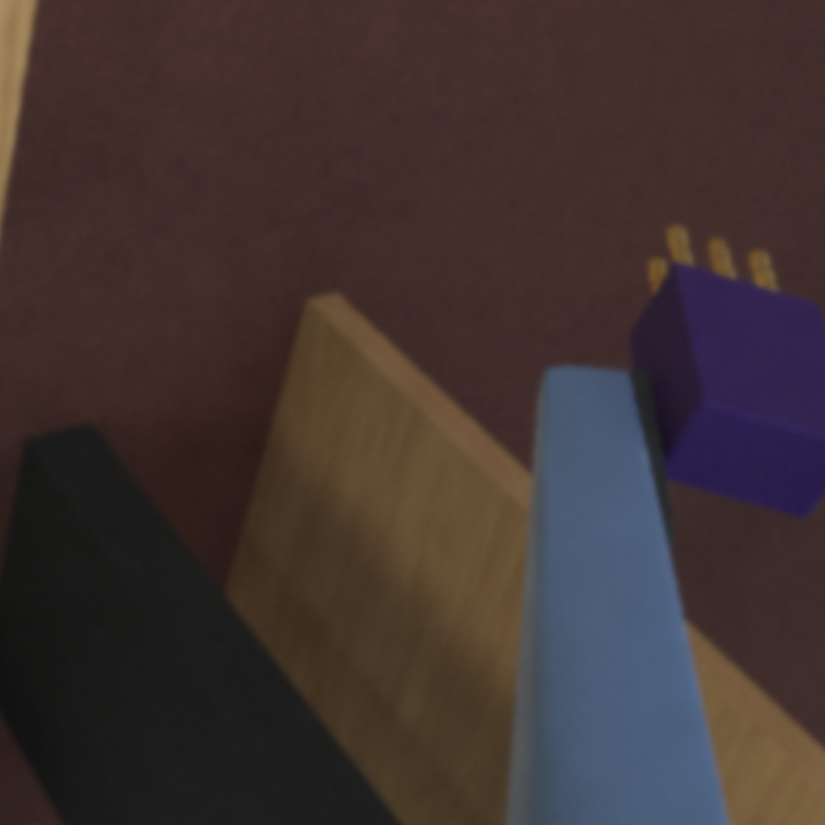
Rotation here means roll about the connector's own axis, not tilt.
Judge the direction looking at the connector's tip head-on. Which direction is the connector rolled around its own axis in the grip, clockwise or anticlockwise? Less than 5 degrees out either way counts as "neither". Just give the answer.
Anticlockwise

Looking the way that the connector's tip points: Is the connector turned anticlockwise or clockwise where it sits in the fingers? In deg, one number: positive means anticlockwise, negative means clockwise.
-15

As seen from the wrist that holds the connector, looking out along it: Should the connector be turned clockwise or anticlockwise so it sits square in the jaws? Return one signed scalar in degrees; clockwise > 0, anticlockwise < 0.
-15
